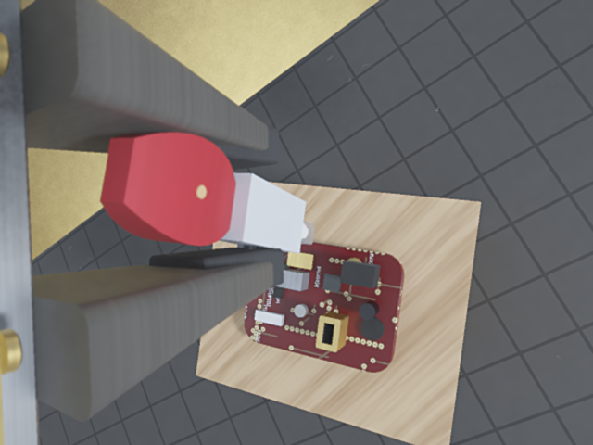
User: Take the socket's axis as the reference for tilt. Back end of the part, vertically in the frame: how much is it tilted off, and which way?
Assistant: 5°, up

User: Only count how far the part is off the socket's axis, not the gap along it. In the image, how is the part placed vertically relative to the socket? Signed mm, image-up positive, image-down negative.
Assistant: +32.3 mm

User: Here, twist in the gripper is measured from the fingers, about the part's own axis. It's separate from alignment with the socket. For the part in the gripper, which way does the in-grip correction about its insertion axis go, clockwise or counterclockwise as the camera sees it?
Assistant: counterclockwise

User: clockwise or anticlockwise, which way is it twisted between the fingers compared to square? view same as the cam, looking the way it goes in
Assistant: clockwise
